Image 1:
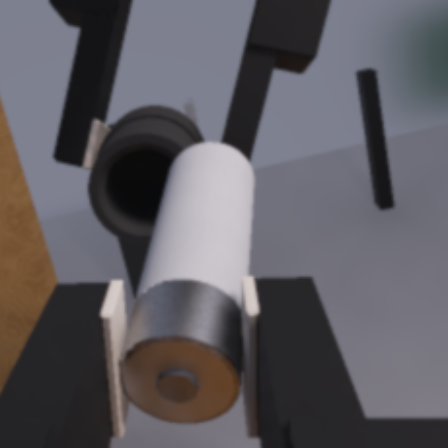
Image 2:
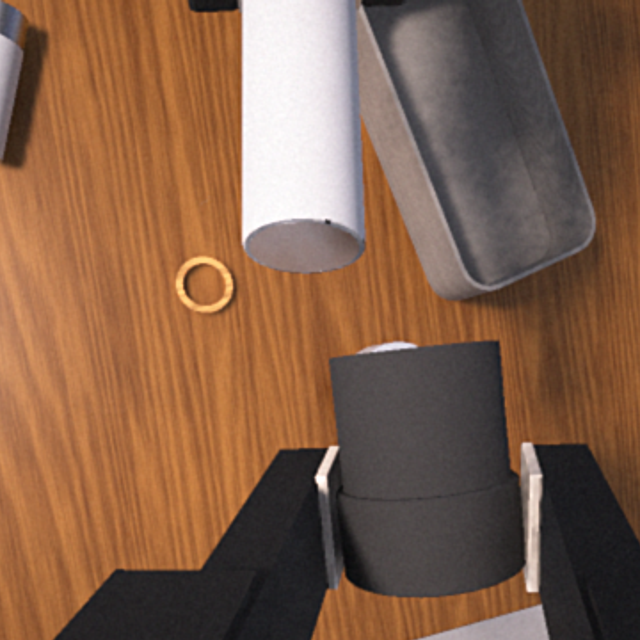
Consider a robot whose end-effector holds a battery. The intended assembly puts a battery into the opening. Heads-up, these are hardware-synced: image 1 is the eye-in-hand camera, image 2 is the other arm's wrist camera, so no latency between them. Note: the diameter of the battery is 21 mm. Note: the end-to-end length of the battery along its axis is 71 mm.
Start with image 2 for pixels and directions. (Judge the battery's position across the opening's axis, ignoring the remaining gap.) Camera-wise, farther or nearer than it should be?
Nearer

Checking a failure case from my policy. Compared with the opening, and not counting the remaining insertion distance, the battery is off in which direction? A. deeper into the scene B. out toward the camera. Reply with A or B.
B

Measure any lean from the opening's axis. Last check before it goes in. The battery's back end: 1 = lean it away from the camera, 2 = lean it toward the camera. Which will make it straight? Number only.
2

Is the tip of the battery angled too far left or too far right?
Too far left

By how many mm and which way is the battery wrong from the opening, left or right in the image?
17.6 mm left

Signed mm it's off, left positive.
17.6 mm

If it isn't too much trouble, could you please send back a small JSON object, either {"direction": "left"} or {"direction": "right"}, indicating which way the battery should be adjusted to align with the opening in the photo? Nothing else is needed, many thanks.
{"direction": "right"}
